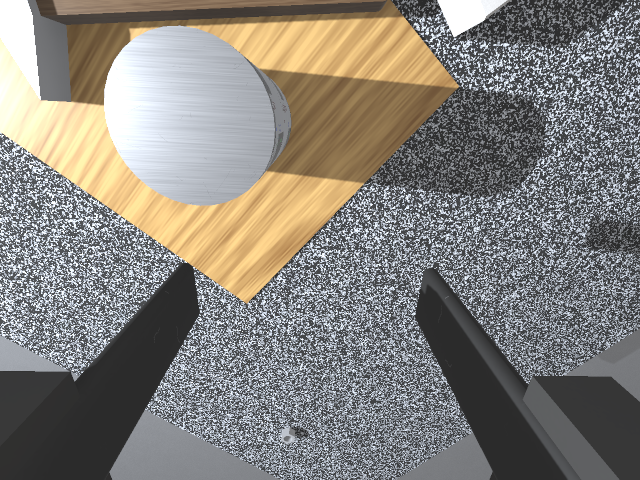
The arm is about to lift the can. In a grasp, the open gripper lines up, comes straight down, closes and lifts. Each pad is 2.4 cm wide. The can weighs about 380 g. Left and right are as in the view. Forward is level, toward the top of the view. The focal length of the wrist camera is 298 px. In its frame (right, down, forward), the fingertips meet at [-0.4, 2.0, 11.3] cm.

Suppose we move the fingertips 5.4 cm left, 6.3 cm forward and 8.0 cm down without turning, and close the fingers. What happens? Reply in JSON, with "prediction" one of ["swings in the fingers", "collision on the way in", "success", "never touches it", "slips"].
{"prediction": "success"}

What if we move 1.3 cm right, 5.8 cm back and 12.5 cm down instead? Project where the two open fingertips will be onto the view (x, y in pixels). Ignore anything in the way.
[277, 269] and [376, 271]

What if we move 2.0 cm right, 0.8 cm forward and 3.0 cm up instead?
[227, 324] and [528, 328]

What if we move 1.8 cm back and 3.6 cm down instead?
[228, 282] and [391, 285]

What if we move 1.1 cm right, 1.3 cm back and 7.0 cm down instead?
[260, 246] and [397, 249]

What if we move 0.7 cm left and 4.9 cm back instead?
[199, 387] and [389, 388]

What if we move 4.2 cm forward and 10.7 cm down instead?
[246, 146] and [373, 150]

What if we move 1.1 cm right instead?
[226, 290] and [447, 294]

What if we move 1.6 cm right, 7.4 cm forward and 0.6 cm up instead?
[207, 60] and [520, 73]
